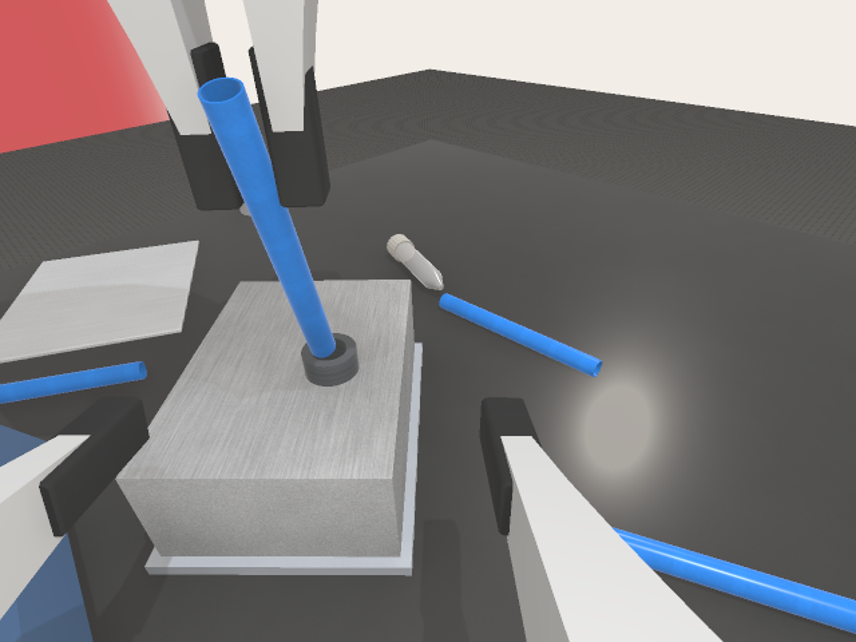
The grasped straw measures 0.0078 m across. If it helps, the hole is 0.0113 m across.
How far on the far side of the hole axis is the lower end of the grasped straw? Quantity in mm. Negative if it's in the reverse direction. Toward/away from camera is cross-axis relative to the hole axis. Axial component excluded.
-1.3
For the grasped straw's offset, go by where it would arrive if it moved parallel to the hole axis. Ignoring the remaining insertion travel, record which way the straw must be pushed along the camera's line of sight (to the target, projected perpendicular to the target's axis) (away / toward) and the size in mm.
Away, 1.3 mm
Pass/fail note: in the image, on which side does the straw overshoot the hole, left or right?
Left
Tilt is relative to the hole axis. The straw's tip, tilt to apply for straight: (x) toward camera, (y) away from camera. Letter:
x
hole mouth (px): (328, 349)
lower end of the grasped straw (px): (323, 346)
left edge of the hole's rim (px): (310, 352)
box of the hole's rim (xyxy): [310, 338, 347, 360]
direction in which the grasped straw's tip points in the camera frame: [0.04, 0.56, 0.83]
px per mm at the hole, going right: 3.3
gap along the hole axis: 2.3 mm
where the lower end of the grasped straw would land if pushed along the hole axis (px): (324, 352)
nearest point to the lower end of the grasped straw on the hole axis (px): (327, 343)
